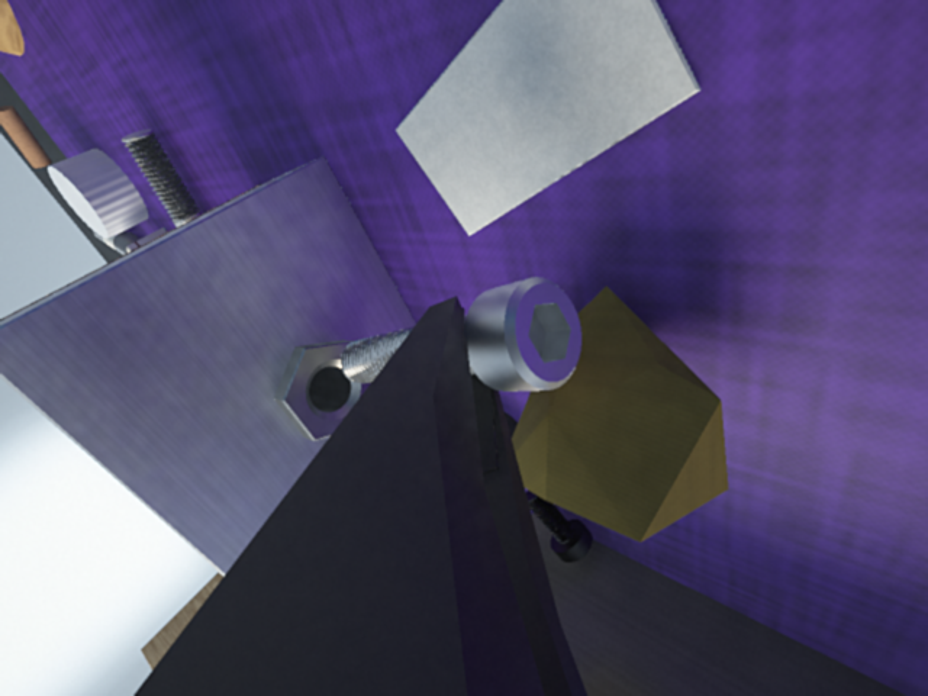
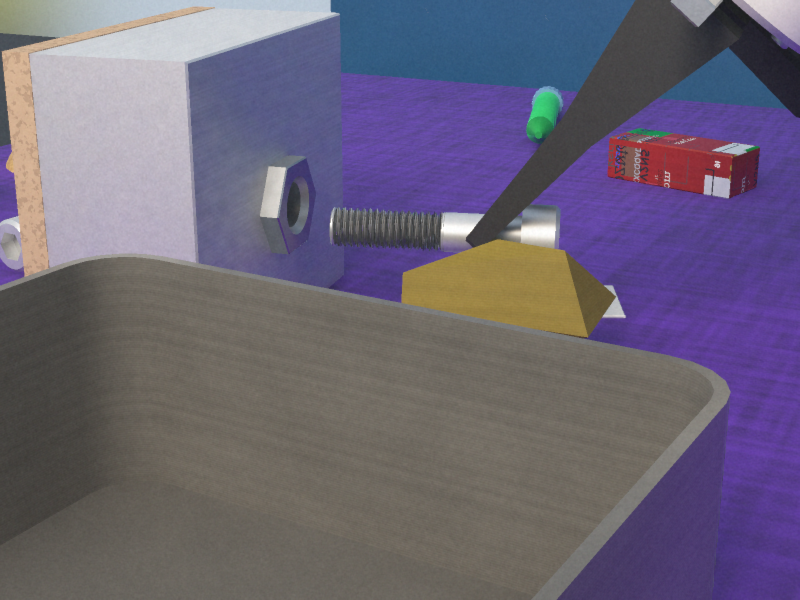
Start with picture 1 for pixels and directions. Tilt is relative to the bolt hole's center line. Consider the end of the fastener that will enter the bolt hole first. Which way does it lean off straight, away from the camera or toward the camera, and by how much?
Away from the camera, 7°
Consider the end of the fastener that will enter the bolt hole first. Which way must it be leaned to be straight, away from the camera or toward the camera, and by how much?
Toward the camera, 7°
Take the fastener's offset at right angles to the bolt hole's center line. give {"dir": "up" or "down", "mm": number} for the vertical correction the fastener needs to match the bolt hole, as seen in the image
{"dir": "down", "mm": 9}
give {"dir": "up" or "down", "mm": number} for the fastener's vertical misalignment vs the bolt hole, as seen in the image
{"dir": "up", "mm": 9}
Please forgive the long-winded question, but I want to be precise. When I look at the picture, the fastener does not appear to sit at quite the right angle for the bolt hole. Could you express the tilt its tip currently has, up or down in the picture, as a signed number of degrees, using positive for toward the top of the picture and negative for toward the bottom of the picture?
-7°
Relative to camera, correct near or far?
Near
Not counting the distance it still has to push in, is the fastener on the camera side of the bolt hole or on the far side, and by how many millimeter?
On the far side, 1 mm.
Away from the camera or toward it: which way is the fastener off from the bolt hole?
away
